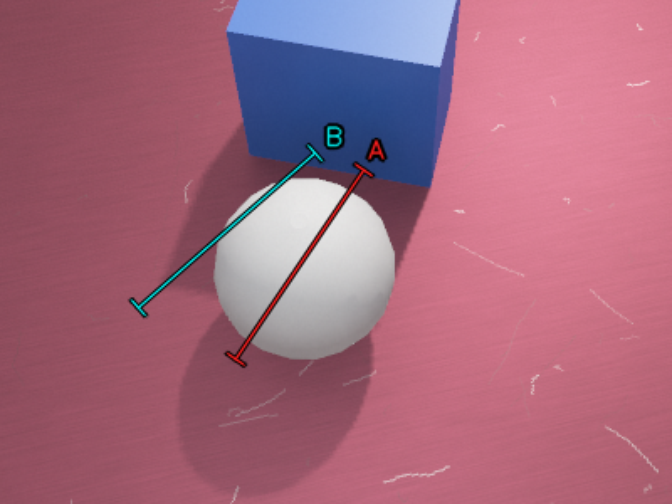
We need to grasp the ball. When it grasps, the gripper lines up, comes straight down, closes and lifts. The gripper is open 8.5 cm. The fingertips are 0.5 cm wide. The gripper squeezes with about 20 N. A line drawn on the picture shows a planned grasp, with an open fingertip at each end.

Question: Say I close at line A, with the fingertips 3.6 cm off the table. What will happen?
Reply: It's held firmly, and lifts cleanly.
